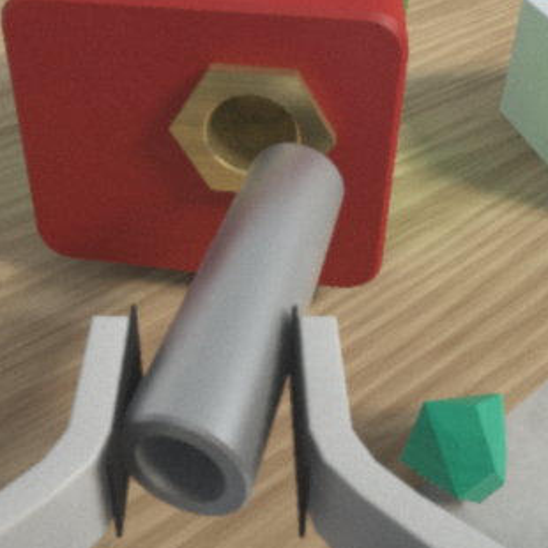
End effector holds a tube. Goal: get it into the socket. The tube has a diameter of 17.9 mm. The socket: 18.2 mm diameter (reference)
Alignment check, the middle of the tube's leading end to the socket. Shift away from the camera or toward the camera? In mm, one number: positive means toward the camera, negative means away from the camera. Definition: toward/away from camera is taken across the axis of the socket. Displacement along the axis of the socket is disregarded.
3.0
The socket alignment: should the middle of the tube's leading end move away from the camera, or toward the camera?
Toward
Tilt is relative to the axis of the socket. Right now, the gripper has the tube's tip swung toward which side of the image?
Right
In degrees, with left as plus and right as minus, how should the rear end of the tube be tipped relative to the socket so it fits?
-9.8°
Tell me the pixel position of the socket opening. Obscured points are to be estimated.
[251, 136]
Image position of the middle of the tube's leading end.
[296, 183]
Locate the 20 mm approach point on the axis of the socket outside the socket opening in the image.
[235, 203]
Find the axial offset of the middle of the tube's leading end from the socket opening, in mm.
8.1 mm
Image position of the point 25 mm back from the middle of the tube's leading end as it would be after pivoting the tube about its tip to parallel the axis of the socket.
[284, 285]
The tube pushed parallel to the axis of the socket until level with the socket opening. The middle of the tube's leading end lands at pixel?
[299, 157]
